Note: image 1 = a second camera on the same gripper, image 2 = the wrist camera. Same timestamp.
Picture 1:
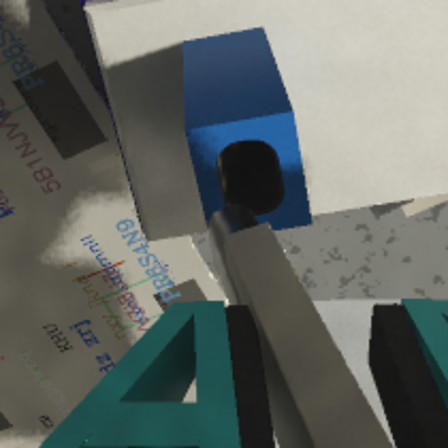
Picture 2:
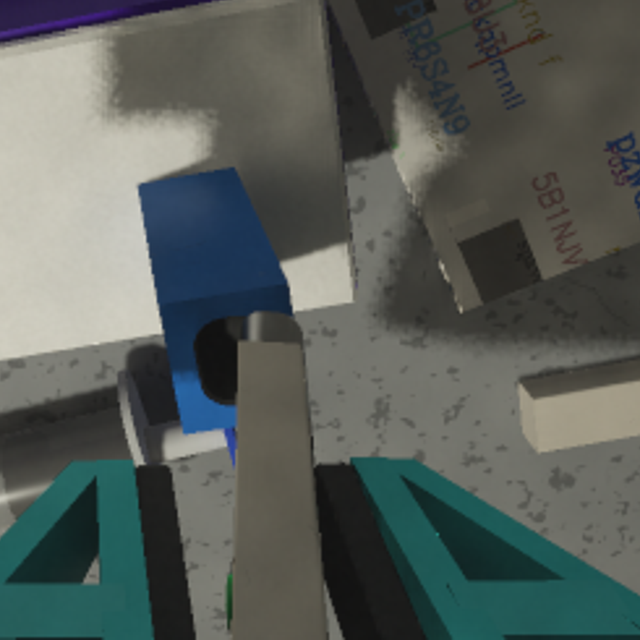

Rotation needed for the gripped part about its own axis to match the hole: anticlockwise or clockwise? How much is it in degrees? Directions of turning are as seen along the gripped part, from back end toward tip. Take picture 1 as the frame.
3° anticlockwise
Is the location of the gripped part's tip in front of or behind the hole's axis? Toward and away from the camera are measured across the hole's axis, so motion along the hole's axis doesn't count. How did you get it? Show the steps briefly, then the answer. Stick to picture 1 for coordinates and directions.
Picture 1: tip at [232, 236], hole at [250, 178]
Picture 2: tip at [272, 349], hole at [234, 361]
Let g be the gap along the axis, d the offset away from picture 1's camera, and s the offset to the right in picture 1
s ≈ -2.7 mm
In picture 1 it looks 5.0 mm out along the axis: 0.63 g + 0.77 d + 0.03 s = 5.0
In picture 2 it looks -0.2 mm out along the axis: 0.69 g - 0.72 d - 0.1 s = -0.2
Solving: g = 3.3 mm, d = 3.9 mm
Answer: Behind
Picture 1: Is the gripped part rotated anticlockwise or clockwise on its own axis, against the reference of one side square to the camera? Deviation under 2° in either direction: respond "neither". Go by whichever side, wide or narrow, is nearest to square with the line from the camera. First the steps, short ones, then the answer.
Across its tip, its midline runs from [209, 243] to [254, 229]
Square to the camera, that would run from [210, 247] to [253, 225]
So it's rolled about 13° clockwise
Answer: Clockwise
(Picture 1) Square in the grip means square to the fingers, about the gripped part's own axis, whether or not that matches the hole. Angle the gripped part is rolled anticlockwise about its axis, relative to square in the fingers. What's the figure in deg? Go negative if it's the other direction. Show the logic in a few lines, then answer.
Across its tip, its midline runs from [209, 243] to [254, 229]
Square in the fingers, that would run from [209, 241] to [254, 231]
So it's rolled about 7° anticlockwise
Answer: 7
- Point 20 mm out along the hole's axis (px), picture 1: [286, 373]
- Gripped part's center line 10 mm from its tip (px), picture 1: [271, 322]
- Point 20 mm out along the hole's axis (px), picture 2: [310, 617]
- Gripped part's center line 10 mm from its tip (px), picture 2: [277, 460]
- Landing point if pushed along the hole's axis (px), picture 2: [262, 320]
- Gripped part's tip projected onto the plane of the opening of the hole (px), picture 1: [229, 212]
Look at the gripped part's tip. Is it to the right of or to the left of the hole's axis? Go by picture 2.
Right
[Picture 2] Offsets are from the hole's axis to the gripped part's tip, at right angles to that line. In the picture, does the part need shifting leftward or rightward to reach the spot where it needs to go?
It needs shifting leftward.
